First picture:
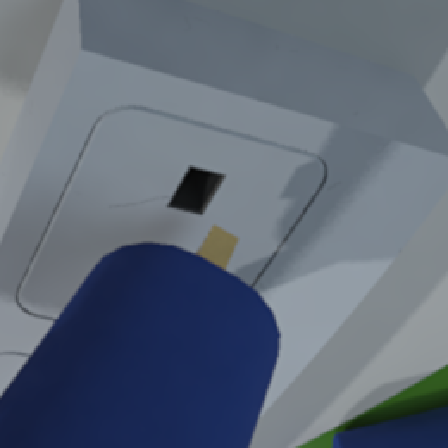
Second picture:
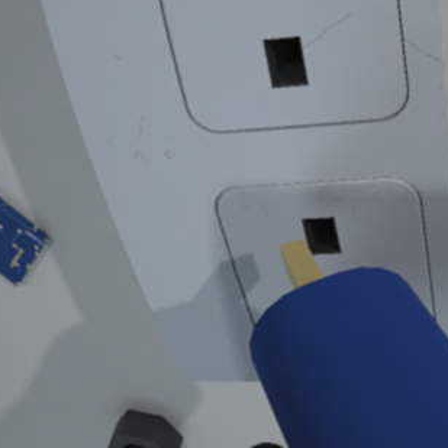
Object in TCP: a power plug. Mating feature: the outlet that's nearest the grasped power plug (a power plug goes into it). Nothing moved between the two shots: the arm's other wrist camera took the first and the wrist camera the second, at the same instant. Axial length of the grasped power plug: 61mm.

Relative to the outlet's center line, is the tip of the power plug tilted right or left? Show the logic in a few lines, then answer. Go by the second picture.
Tip at (306, 301)
30 mm back along its center line: (376, 431)
If it were straight, that would be at (279, 444)
The difference has a component of 93.5 px right
At about 7.13 px/mm, that's 93.5 / 7.13 = 13.1 mm
Its tail end leans asin(13.1 / 30) = 26° that way, so its tip points left
Answer: left
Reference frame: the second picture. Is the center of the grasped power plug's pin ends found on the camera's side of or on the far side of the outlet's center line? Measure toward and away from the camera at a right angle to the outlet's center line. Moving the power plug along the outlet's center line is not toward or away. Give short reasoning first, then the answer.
The second picture: tip at (306, 301), outlet at (332, 283)
The first picture: tip at (183, 297), outlet at (165, 243)
Let g be the gap along the axis, d the offset away from the second picture's camera, and s the offset to the right in the second picture
s ≈ -4.0 mm
In the second picture it looks 4.0 mm out along the axis: 0.68 g + 0.73 d + 0.02 s = 4.0
In the first picture it looks 8.3 mm out along the axis: 0.72 g - 0.47 d - 0.51 s = 8.3
Solving: g = 7.7 mm, d = -1.6 mm
Answer: camera's side
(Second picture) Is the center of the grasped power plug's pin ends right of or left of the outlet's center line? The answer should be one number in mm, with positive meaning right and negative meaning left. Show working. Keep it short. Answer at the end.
Tip at (306, 301), outlet at (332, 283)
Gap along the axis ≈ 7.7 mm
Pushed straight in, it lands at (312, 272)
Its miss has a component of 22.0 px left
Scale that way ≈ 5.52 px/mm
Offset = 22.0 / 5.52 = 4.0 mm
Answer: -4.0
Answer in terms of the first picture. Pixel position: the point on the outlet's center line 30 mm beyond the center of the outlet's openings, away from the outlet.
(189, 411)
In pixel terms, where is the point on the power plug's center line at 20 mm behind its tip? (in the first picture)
(138, 384)
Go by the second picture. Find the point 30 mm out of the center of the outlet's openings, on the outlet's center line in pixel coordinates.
(312, 414)
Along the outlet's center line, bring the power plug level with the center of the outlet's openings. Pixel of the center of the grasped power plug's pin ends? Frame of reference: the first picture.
(177, 260)
